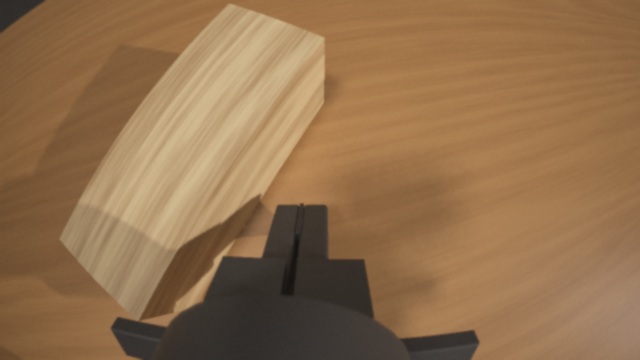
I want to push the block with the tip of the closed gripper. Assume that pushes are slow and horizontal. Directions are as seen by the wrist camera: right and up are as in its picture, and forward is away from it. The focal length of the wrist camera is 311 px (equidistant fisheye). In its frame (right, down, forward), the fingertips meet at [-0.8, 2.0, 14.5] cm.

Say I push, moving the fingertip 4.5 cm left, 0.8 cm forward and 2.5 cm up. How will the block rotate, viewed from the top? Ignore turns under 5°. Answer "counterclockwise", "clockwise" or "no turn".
no turn

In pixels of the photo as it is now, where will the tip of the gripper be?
[216, 170]

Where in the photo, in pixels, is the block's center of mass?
[202, 158]

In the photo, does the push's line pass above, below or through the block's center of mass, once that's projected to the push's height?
Through it
